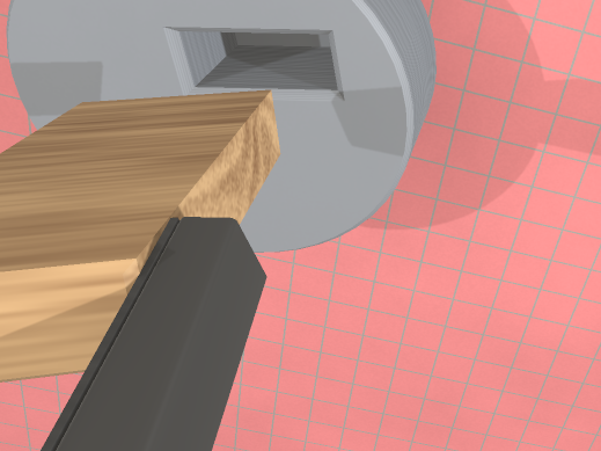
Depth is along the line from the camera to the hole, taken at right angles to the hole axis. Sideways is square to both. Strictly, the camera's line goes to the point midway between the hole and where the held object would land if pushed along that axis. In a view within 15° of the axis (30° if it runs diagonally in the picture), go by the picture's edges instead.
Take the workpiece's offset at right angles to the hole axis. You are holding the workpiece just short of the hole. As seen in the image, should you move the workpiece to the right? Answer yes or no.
Yes
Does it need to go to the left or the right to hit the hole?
right
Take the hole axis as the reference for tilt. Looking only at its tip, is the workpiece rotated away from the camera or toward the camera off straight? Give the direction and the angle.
Away from the camera, 17°
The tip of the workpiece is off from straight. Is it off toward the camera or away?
away
